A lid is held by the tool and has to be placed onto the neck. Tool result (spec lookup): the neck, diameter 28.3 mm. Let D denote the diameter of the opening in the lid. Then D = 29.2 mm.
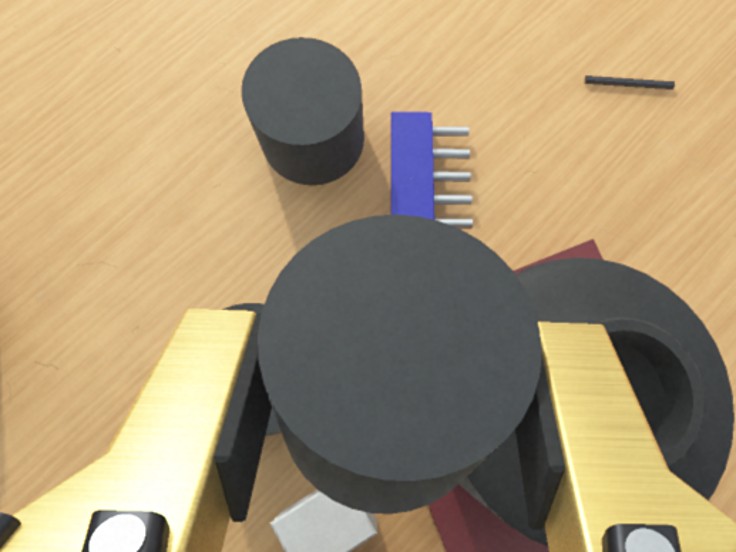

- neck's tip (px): (630, 394)
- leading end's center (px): (386, 403)
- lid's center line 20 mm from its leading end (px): (396, 362)
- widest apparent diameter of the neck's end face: 158 px
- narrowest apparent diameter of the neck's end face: 143 px
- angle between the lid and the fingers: 68°
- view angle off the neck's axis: 23°
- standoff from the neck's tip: 6.2 mm
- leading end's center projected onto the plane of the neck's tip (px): (385, 404)
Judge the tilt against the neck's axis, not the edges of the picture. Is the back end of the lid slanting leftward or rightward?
It slants rightward.
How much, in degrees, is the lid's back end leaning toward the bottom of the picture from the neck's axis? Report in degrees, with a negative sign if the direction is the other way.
-14
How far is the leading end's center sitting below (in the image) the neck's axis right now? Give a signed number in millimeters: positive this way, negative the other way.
1.8
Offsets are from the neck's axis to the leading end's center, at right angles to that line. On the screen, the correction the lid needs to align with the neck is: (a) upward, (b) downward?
(a) upward
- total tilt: 14°
